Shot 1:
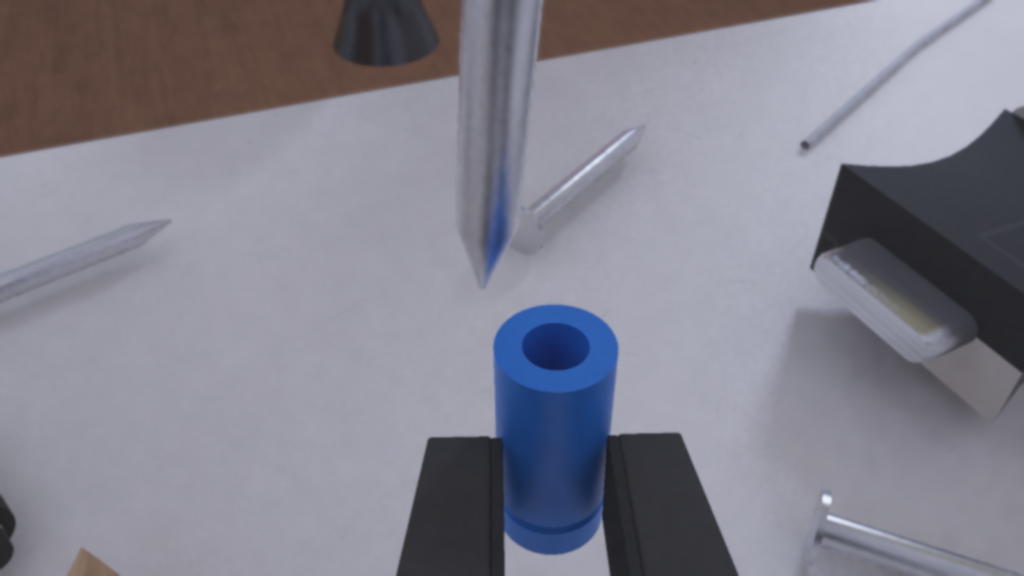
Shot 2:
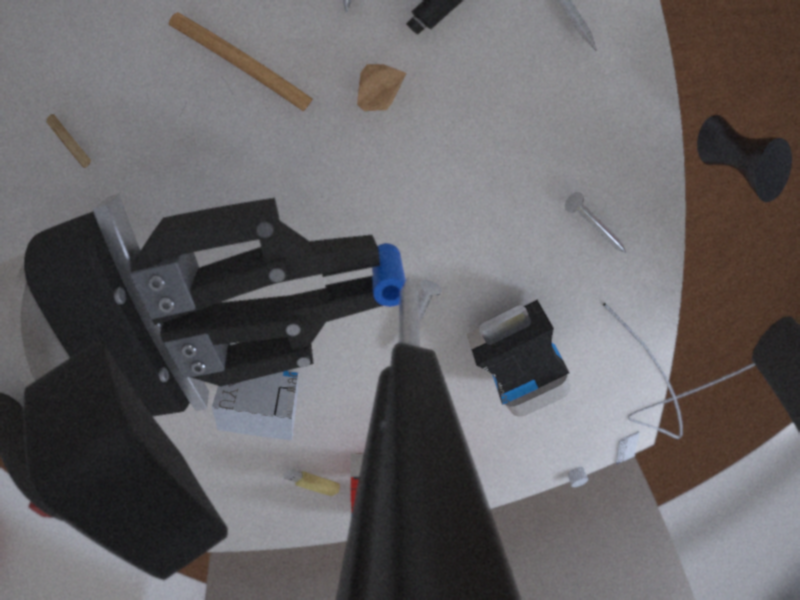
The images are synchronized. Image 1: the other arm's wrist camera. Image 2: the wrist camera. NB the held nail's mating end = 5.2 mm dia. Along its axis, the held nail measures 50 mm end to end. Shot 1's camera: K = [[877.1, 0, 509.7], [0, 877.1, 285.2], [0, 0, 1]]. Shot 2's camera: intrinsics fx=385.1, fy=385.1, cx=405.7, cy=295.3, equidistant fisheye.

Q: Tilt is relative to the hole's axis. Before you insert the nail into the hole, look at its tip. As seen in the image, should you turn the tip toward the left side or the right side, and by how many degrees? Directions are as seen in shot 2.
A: The left side, 7 degrees
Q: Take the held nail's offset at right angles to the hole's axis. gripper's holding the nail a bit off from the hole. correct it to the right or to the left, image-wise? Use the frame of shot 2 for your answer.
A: to the left
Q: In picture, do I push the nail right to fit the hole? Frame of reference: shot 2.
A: No
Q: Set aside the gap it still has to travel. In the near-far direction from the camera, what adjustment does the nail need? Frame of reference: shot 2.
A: Move it farther from the camera.
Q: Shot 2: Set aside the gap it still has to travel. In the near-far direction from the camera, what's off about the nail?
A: It's too near the camera.
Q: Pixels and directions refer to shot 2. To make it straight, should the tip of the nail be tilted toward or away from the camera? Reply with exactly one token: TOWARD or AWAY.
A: AWAY
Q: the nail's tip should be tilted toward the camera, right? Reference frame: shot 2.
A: no
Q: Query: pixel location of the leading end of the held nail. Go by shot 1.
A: (482, 286)
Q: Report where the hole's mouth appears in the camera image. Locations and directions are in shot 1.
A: (555, 346)
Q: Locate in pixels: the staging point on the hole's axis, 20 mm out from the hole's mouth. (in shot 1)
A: (563, 136)
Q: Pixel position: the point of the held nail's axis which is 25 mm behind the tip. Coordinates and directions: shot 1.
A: (500, 27)
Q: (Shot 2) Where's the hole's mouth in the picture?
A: (390, 293)
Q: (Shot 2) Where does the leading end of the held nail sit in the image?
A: (408, 277)
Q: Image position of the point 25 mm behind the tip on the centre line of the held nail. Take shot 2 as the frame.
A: (409, 340)
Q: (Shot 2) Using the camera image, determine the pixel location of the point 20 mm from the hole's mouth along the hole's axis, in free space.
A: (397, 336)
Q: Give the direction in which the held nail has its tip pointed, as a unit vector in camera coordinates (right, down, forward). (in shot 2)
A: [0.00, -0.64, 0.77]
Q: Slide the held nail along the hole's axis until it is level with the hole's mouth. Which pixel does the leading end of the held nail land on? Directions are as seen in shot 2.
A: (407, 274)
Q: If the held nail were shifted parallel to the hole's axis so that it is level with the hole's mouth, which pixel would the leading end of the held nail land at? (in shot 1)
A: (483, 303)
